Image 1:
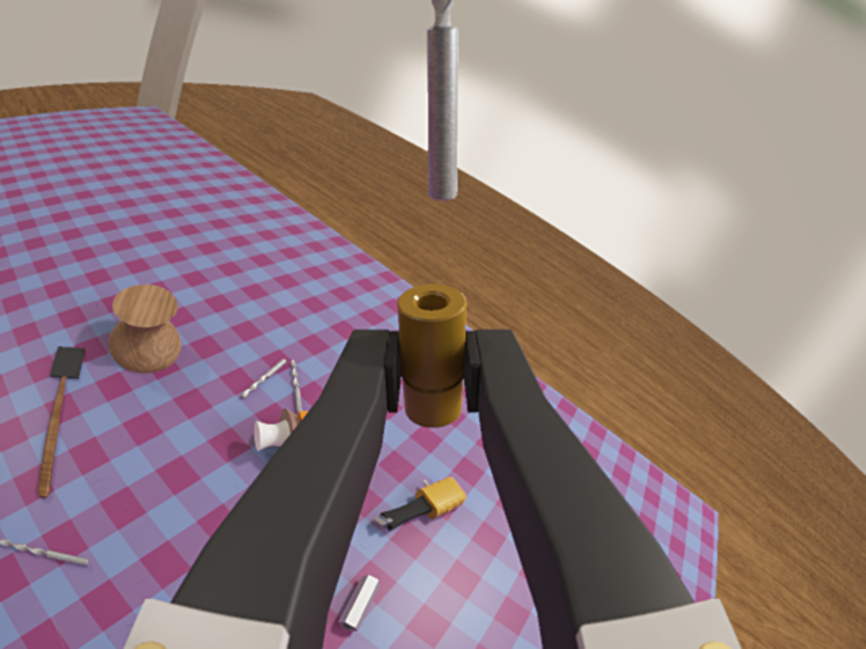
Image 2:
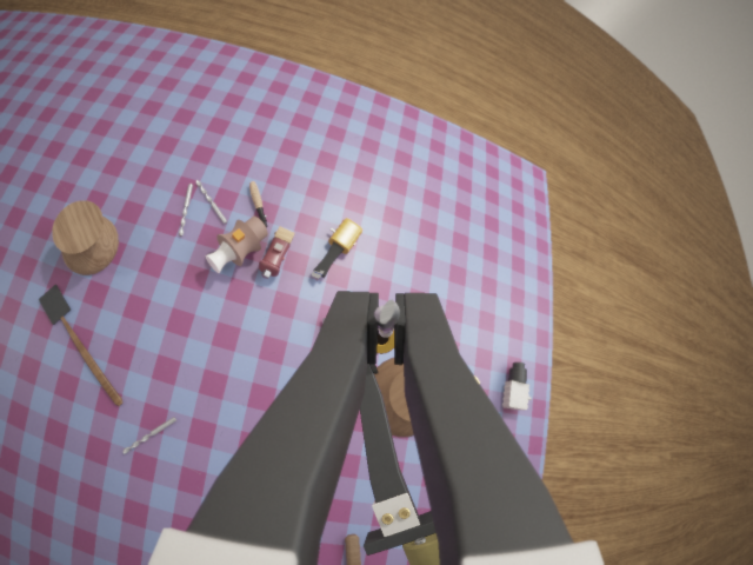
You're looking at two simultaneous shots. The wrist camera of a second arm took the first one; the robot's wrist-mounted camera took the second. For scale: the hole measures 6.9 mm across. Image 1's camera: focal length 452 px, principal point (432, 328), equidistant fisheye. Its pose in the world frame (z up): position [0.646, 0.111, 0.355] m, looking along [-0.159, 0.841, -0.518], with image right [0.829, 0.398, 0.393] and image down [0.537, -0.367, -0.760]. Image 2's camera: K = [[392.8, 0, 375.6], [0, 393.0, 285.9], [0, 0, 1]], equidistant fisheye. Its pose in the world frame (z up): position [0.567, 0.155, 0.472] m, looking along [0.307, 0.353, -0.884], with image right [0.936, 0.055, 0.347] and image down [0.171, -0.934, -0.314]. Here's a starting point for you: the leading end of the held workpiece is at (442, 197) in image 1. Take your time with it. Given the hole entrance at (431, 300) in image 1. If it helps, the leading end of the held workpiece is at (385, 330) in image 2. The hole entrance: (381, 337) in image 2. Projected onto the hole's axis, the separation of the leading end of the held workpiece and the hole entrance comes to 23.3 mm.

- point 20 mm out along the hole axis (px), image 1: (430, 214)
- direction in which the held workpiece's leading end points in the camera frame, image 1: [0.01, 0.81, 0.58]
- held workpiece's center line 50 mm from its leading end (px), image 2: (386, 320)
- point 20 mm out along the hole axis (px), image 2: (381, 335)
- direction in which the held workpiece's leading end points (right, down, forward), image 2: [0.02, 0.16, 0.99]
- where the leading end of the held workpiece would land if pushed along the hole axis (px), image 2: (385, 333)
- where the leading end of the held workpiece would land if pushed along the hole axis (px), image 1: (442, 297)

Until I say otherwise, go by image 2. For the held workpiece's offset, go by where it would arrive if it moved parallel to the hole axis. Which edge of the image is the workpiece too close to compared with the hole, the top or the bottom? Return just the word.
top

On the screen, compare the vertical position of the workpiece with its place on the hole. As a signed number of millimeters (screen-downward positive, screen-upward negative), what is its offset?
-2 mm

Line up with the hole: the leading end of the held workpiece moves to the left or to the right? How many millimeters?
left, 2 mm

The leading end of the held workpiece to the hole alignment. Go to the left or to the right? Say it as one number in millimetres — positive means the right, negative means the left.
-2
